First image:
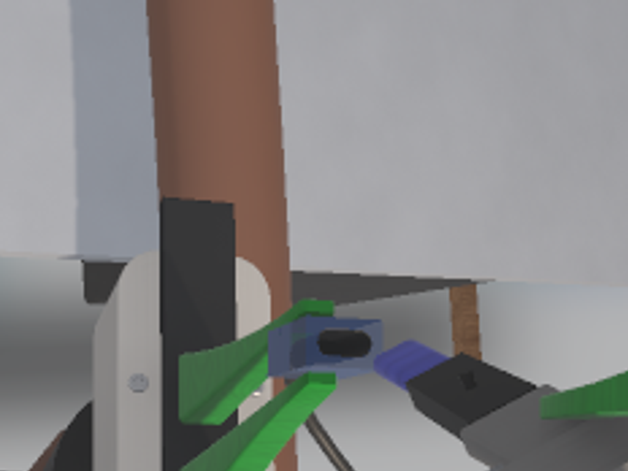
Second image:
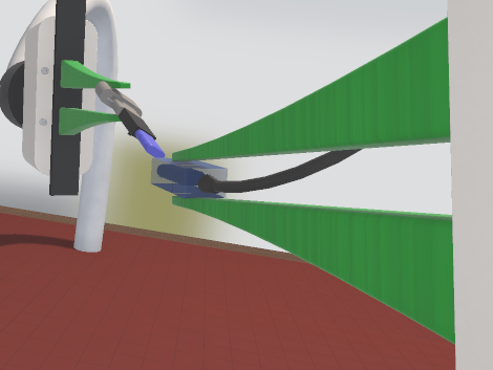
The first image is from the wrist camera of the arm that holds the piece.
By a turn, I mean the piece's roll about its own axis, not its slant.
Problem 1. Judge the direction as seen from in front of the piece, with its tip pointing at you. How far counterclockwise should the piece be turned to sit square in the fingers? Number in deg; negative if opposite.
30

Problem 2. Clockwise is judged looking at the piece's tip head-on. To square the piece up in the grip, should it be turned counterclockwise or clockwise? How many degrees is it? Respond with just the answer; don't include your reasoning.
Counterclockwise, 30°
